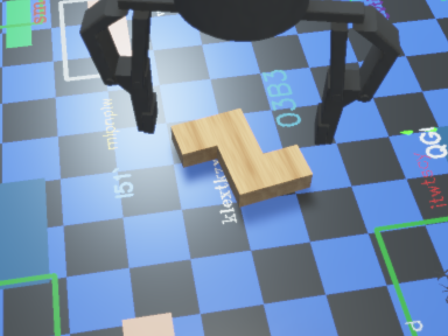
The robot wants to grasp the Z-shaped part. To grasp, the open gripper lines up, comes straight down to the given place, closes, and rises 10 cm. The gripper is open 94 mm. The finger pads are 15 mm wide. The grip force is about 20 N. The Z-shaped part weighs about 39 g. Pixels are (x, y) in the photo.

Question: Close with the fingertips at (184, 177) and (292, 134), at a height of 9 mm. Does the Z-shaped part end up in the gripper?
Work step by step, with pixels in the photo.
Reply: Way in: clear.
The fingers overlap it by 8 mm from their tips.
Width at the pads: 32 mm
Once gripped, the pads press on it about 5° from head-on.
Weight: about 39 g
Center of mass: (239, 156), 1 mm horizontally from the middle of where it's gripped
The pads can hold that.
Answer: Yes.
